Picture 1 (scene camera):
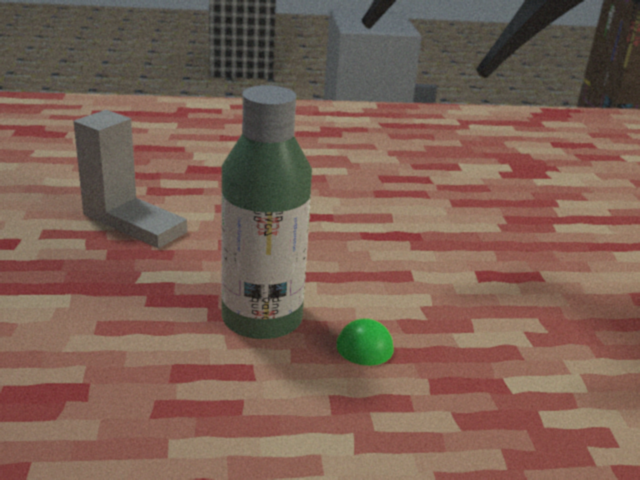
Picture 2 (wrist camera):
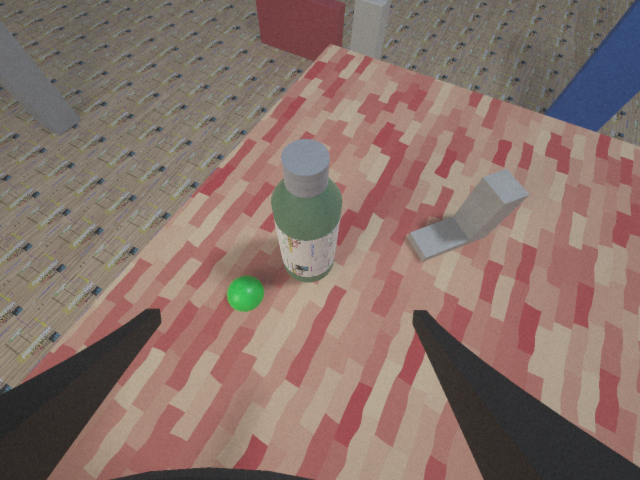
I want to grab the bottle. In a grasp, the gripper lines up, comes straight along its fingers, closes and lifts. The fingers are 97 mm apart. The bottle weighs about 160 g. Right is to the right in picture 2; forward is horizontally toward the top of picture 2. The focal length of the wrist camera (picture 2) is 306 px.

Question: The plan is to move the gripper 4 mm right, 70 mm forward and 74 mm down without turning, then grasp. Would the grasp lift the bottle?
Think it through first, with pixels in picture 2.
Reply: Open fingertips: [236, 241] and [373, 242]
Their height above the table: 83 mm
Way in: clear.
The fingers overlap it by 3 mm from their tips.
They meet a corner or a slope.
That's too steep for friction to hold.
Answer: No

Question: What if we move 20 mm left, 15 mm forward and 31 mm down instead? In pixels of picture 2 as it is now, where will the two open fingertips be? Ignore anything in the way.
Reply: [154, 300] and [350, 301]

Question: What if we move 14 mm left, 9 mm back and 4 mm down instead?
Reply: [121, 339] and [375, 340]

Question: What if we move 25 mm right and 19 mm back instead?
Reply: [219, 367] and [489, 367]
